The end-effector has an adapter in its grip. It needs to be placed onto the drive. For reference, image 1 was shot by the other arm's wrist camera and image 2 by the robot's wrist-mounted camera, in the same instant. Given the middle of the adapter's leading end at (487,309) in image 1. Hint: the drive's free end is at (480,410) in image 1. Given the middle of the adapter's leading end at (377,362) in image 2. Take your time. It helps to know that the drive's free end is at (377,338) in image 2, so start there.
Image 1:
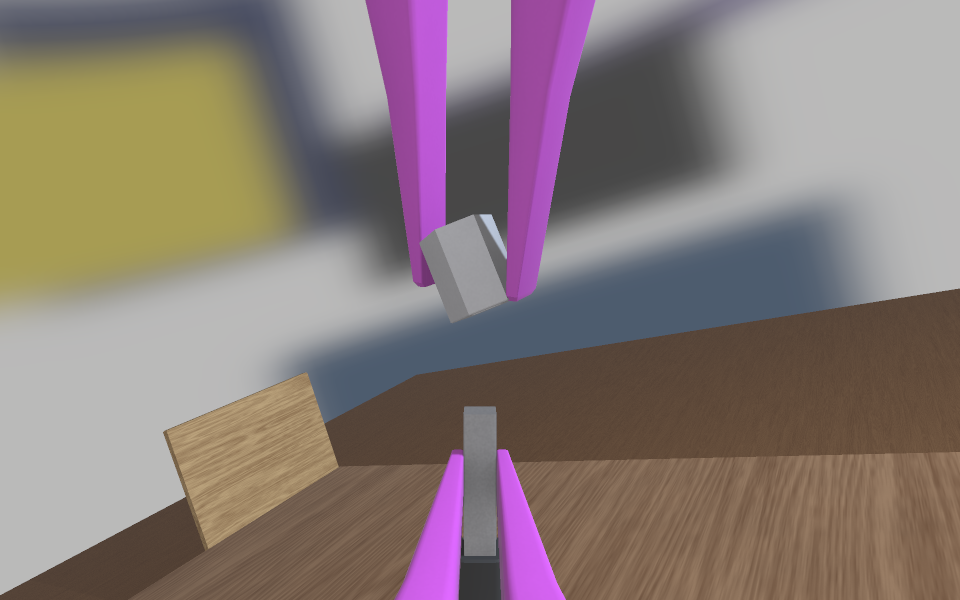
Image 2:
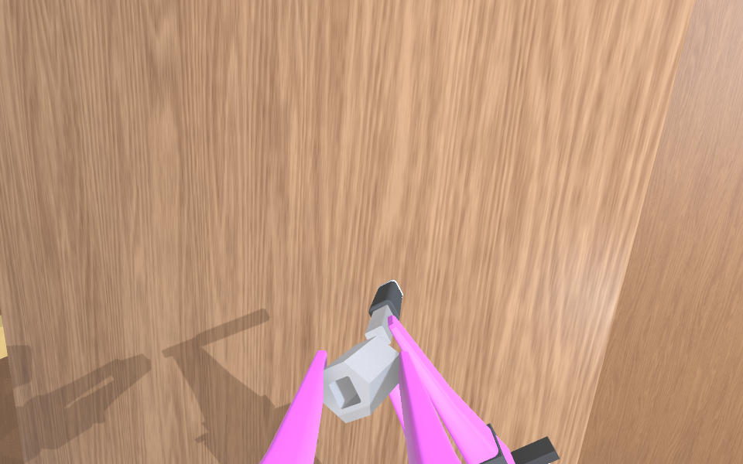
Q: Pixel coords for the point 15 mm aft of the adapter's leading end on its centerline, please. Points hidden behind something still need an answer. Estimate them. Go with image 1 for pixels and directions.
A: (468,261)
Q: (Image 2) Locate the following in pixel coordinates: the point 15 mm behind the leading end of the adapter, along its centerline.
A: (359,379)
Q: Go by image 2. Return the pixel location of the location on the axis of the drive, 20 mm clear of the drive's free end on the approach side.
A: (373,353)
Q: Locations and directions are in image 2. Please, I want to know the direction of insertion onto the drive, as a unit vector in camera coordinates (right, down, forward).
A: [0.10, -0.06, 0.99]
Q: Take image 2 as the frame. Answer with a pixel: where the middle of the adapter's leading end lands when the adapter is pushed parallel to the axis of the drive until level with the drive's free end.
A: (383,338)
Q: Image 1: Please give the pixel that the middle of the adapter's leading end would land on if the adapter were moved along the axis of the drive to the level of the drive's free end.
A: (487,411)
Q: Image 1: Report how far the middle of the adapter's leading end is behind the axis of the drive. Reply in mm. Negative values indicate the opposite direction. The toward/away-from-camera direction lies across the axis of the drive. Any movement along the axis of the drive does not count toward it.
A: -1
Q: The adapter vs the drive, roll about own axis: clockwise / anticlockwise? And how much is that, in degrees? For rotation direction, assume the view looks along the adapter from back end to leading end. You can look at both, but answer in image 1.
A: 2 degrees anticlockwise
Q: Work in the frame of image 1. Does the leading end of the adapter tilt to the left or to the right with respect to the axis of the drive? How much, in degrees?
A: 22 degrees right
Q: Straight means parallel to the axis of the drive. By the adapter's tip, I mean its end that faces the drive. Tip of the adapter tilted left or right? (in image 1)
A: Right
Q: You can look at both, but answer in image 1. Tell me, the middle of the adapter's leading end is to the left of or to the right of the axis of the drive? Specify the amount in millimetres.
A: 2 mm right
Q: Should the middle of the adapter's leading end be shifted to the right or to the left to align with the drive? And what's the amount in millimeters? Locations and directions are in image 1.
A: 2 mm left
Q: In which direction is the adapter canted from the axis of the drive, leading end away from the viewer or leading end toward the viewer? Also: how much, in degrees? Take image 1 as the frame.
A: 6 degrees toward
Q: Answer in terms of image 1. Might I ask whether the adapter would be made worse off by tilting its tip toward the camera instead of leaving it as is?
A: Yes
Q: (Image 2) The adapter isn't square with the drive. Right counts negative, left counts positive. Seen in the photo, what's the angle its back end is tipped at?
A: 20°
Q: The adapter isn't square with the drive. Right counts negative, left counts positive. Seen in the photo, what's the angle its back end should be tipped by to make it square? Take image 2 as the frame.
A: -20°
